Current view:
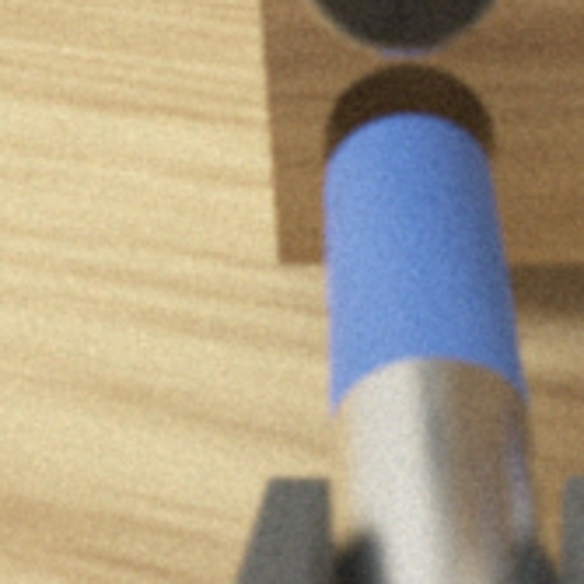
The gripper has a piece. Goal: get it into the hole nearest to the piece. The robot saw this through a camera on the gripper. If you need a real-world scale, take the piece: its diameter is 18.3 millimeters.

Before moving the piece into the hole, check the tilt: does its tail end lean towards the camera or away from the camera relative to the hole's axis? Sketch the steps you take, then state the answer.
If it were straight, the piece would be seen about 25° from end-on
It's seen about 34° from end-on
Its tail end leans 34 - 25 = 9° away from the camera, so its tip points towards the camera
=> away

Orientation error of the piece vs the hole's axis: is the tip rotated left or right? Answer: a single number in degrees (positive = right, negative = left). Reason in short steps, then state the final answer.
Tip at x=409, y=186
50 mm back along its center line: x=439, y=520
If it were straight, that would be at x=406, y=445
The difference has a component of 34.6 px right
At about 12.02 px/mm, that's 34.6 / 12.02 = 2.9 mm
Its tail end leans asin(2.9 / 50) = 3° that way, so its tip points left
=> -3

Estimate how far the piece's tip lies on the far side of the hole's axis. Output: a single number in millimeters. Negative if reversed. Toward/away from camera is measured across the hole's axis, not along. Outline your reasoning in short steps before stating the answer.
Tip at x=409, y=186, hole at x=409, y=146
Gap along the axis ≈ 9.0 mm
Pushed straight in, it lands at x=409, y=153
Its miss has a component of 6.9 px away from the camera
Scale that way ≈ 8.11 px/mm
Offset = 6.9 / 8.11 = 0.9 mm
=> 0.9
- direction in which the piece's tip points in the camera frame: [-0.07, -0.68, 0.73]
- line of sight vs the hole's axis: 23°
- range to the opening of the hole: 17.0 cm
